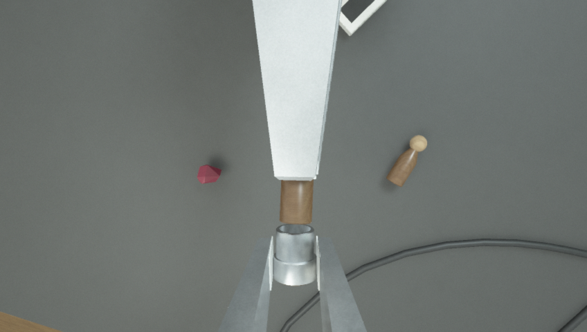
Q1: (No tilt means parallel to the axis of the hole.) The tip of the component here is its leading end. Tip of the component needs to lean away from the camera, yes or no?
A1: Yes
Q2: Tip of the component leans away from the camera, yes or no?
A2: No
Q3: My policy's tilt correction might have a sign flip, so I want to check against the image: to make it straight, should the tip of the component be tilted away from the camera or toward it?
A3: The tip should be tilted away from the camera.
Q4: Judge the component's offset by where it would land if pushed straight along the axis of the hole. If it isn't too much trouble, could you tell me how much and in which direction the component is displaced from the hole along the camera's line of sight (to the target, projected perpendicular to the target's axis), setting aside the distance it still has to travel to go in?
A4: 9.0 mm toward the camera
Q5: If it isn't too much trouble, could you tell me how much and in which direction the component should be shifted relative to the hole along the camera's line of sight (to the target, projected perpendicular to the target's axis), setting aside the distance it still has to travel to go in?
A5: 9.0 mm away from the camera
